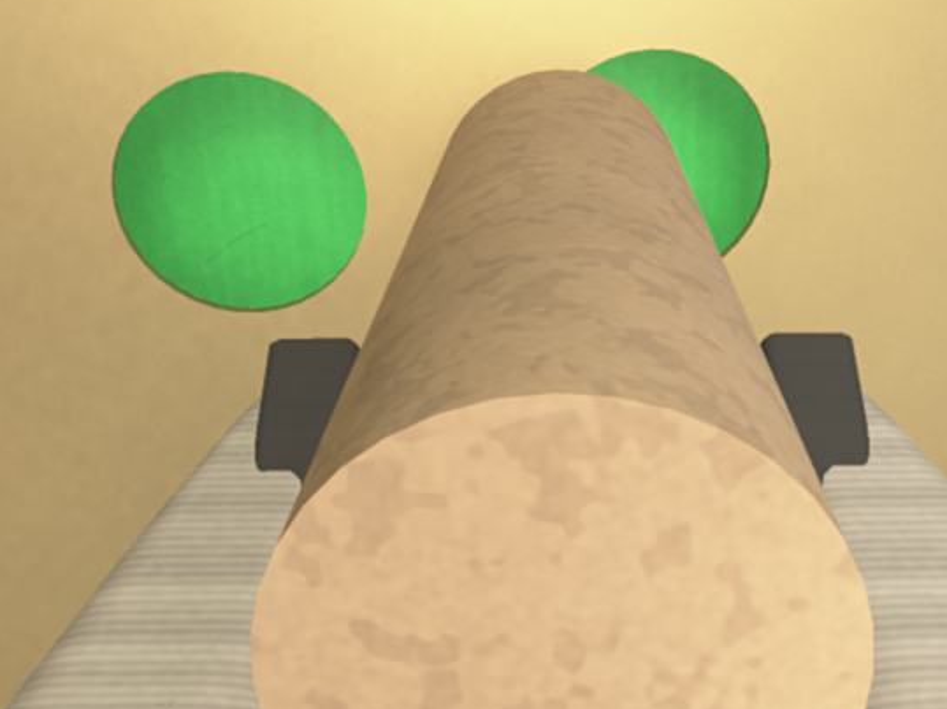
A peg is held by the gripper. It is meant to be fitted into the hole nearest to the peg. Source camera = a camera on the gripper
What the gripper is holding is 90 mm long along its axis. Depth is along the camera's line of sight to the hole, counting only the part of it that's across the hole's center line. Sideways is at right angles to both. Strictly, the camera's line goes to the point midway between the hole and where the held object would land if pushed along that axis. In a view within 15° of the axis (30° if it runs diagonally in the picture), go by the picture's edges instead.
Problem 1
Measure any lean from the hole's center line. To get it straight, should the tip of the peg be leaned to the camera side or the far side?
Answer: Lean it 5° to the camera side.
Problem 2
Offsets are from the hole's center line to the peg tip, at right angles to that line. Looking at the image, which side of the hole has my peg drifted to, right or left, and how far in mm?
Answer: Left, 10.7 mm
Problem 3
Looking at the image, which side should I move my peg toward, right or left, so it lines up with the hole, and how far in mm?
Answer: Right, 10.7 mm
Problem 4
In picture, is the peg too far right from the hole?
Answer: No
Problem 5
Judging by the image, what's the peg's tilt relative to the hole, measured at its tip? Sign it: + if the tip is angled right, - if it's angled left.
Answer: 4°
